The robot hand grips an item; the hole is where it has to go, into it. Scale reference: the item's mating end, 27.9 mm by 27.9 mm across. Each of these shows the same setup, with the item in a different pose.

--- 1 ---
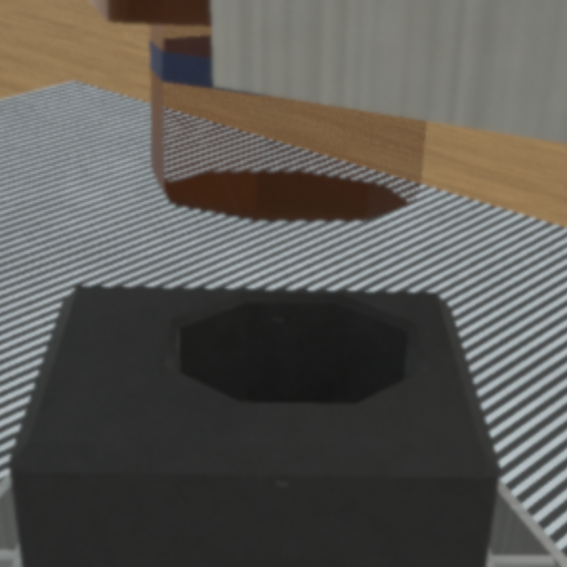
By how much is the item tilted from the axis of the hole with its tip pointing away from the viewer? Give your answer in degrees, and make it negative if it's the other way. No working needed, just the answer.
-7
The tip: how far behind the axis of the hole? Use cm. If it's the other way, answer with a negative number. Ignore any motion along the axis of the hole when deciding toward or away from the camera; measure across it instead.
-0.6
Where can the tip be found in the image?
(283, 194)

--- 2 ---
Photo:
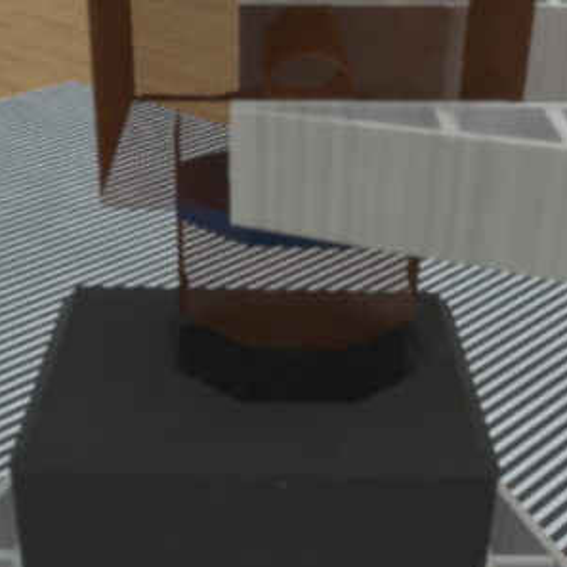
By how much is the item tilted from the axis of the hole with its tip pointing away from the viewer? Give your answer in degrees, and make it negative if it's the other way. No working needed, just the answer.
0
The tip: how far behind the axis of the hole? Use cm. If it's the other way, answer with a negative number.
0.0
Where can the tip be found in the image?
(296, 301)

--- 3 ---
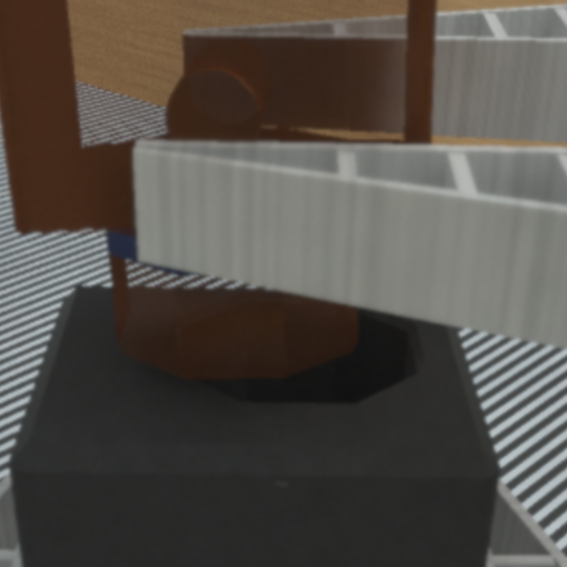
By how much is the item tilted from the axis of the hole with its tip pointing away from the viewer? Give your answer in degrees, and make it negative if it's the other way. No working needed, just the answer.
-5
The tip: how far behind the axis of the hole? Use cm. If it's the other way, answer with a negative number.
-0.4
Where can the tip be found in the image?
(240, 337)

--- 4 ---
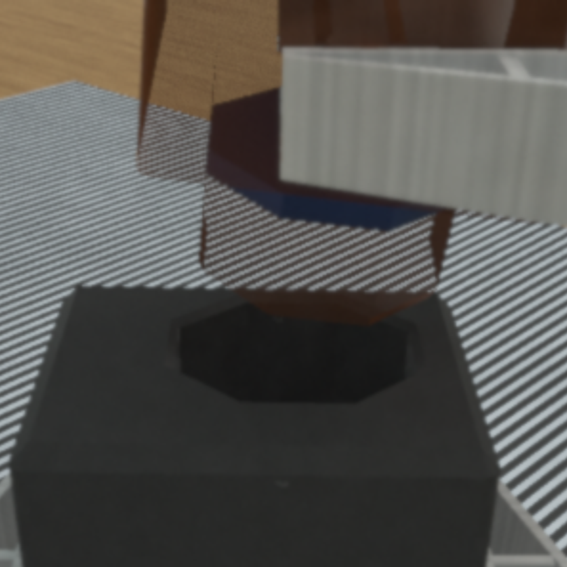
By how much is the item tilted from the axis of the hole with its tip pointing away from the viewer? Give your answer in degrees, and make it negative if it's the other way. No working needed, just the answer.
+8
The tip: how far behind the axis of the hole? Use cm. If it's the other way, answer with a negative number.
0.0
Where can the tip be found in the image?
(316, 261)

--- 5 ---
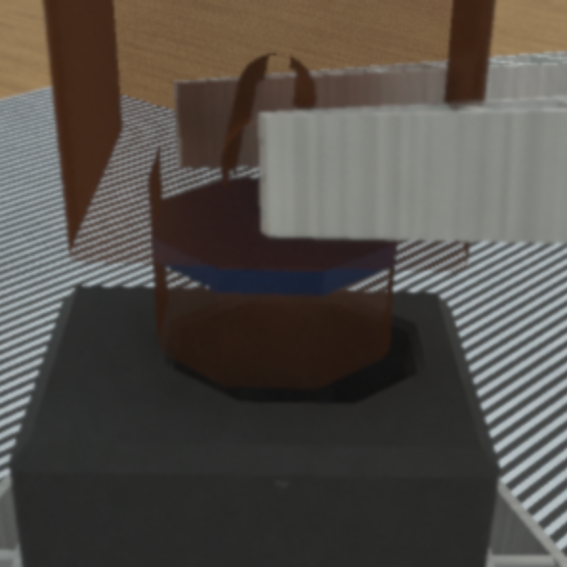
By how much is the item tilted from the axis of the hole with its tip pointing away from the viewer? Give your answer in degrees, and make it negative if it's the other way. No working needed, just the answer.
+2
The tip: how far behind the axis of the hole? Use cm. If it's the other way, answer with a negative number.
+0.1
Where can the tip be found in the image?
(275, 335)

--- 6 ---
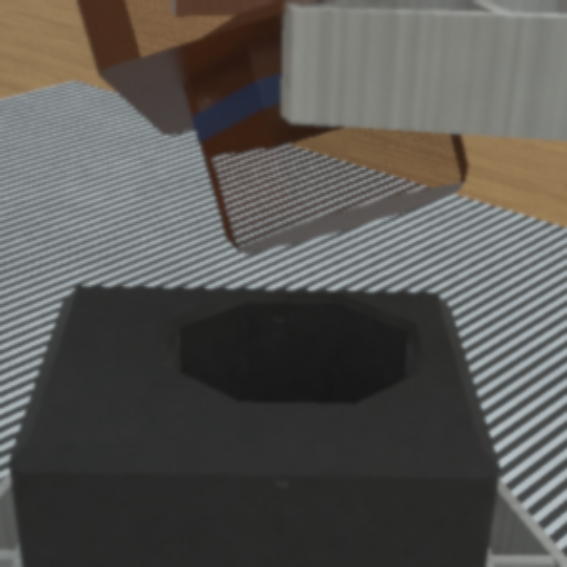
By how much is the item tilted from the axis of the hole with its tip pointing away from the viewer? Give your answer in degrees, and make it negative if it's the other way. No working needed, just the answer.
-24
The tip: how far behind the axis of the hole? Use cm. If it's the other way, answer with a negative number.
-0.2
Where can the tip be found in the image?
(350, 219)

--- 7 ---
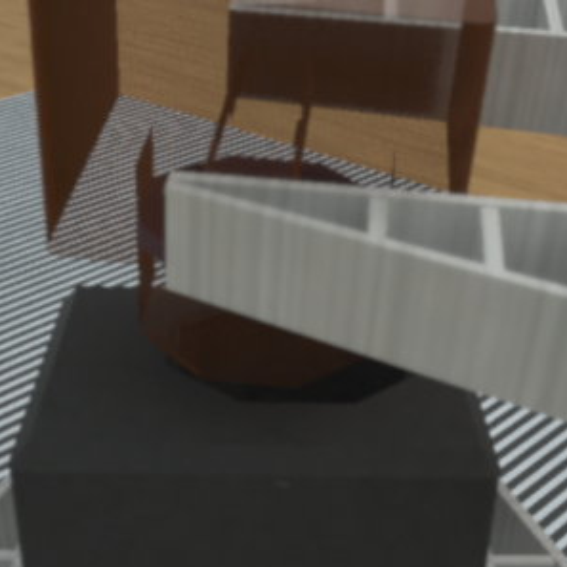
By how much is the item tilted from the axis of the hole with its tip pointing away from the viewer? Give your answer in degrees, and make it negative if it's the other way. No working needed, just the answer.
+7
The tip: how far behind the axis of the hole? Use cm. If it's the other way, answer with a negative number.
-0.1
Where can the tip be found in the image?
(260, 323)

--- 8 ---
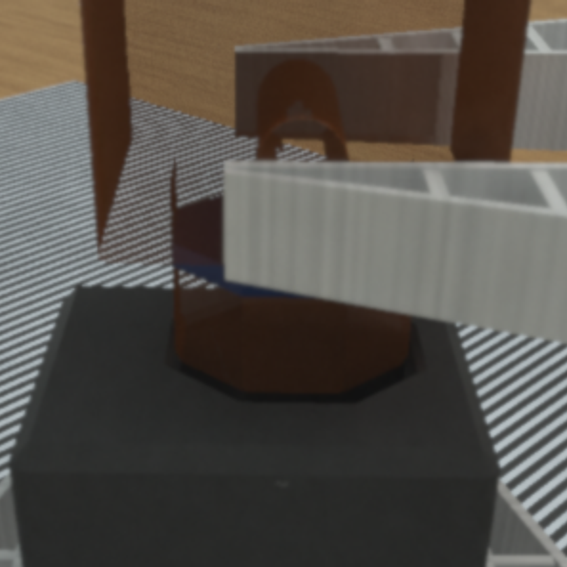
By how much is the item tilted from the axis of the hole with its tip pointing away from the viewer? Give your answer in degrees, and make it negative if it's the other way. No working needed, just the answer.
0
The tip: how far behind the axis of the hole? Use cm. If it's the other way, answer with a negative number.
0.0
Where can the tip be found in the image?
(290, 343)
